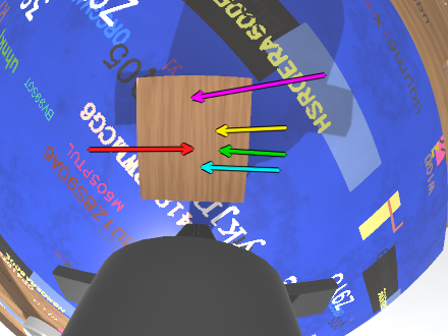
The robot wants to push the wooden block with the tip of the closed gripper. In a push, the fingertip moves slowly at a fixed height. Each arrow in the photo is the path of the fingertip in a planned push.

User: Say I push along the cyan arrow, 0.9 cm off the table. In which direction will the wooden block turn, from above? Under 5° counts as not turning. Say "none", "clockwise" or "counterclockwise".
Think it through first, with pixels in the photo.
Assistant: The push goes from (278, 170) to (203, 167).
In the photo, it goes mostly left.
The center of mass is at (195, 135).
The push's line passes below the center of mass.
Pushing left, below the center of mass, turns it clockwise.
Answer: clockwise
